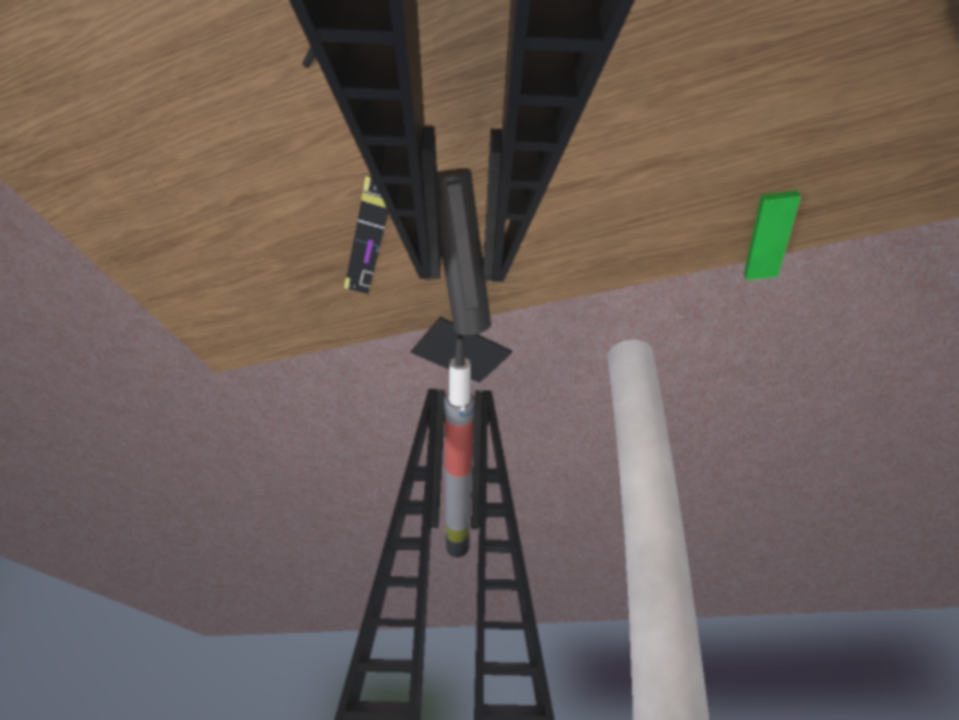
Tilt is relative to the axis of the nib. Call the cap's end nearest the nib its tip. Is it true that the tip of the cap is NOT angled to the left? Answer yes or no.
yes
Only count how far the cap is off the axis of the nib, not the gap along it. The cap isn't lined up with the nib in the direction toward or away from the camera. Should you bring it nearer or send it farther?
Nearer
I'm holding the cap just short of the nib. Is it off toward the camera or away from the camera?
It's off away from the camera.
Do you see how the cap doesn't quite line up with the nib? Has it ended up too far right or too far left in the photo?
It's ended up too far right.
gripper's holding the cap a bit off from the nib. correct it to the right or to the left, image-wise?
to the left
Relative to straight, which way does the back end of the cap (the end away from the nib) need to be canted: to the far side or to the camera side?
Camera side
